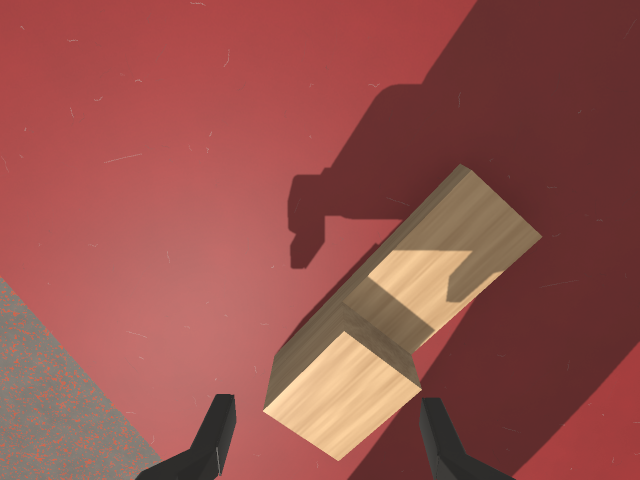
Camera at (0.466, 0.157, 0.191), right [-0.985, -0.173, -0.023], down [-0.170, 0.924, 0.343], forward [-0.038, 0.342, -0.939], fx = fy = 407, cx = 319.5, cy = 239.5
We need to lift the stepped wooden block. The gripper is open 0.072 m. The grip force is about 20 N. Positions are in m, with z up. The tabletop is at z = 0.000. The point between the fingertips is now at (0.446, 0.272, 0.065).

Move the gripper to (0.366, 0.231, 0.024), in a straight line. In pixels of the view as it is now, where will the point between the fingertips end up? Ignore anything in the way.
(516, 301)

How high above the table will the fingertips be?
0.024 m

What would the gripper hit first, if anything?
The stepped wooden block

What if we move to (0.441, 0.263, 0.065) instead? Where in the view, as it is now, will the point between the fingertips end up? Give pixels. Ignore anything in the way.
(344, 393)

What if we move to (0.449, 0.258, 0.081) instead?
(325, 410)
